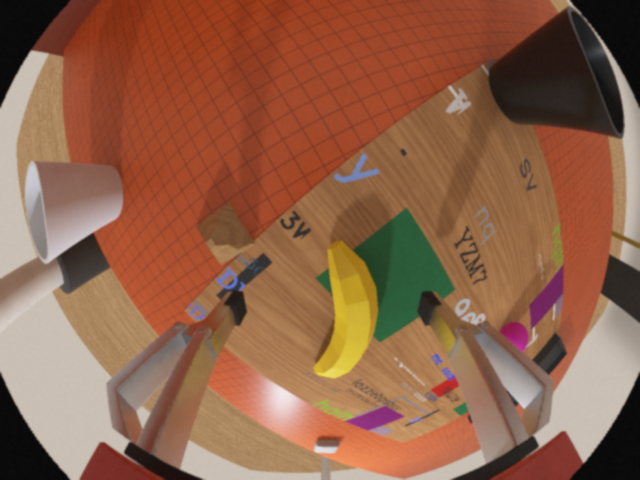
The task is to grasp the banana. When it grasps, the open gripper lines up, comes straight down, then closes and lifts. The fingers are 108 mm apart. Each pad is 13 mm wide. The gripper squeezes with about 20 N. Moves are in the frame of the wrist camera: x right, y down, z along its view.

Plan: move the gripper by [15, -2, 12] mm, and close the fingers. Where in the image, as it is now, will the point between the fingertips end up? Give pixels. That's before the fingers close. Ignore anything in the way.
[355, 296]

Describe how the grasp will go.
It's held firmly, and lifts cleanly.

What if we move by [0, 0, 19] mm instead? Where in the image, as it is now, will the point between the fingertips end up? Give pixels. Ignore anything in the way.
[331, 297]
